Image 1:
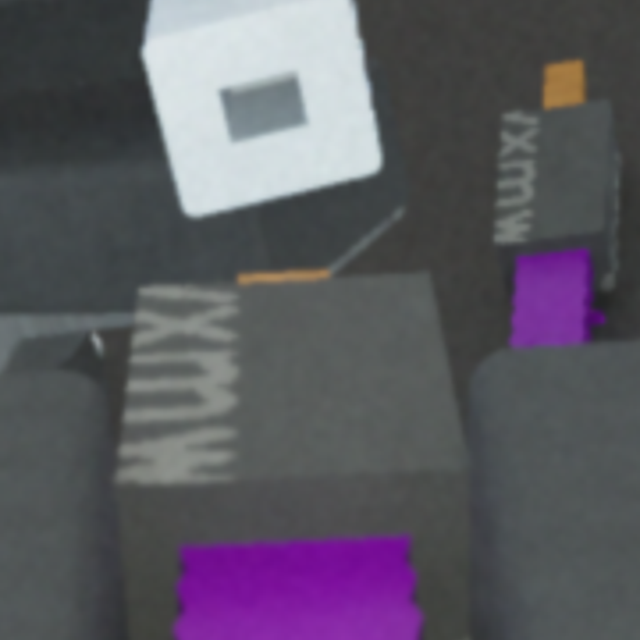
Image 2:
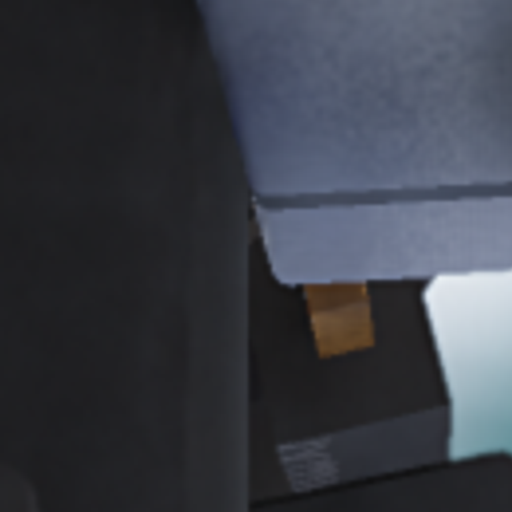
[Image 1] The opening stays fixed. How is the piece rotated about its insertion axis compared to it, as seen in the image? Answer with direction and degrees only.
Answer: clockwise 10.6 degrees

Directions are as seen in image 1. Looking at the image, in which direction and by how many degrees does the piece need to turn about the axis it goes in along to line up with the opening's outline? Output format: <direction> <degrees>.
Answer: counterclockwise 10.6

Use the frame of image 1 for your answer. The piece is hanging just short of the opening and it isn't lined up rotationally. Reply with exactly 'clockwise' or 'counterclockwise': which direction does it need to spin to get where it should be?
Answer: counterclockwise

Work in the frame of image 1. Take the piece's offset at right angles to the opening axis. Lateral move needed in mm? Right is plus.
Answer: -0.7 mm

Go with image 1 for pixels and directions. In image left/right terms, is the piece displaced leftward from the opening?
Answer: No

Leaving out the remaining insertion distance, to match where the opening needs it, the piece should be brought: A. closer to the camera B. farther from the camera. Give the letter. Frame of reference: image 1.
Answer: A

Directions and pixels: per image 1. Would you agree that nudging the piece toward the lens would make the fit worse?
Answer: No
